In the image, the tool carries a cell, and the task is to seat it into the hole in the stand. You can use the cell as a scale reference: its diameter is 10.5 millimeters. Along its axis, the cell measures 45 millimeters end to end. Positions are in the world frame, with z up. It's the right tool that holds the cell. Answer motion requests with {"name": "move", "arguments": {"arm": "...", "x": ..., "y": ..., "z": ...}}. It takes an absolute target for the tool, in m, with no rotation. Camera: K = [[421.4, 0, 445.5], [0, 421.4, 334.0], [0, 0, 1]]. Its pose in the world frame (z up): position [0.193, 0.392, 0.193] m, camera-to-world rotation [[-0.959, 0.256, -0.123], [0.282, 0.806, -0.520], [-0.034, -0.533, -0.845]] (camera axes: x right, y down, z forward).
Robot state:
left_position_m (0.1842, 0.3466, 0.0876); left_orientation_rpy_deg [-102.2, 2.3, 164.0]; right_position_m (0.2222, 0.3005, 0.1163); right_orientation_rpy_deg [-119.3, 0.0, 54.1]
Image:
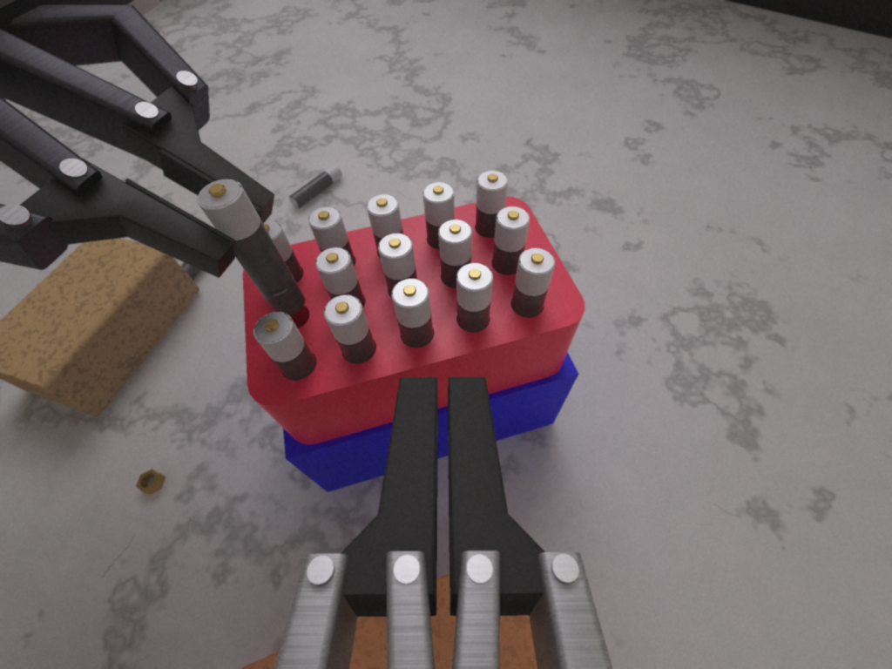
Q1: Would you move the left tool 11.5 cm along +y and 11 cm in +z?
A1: {"name": "move", "arguments": {"arm": "left", "x": 0.1842, "y": 0.4616, "z": 0.1976}}
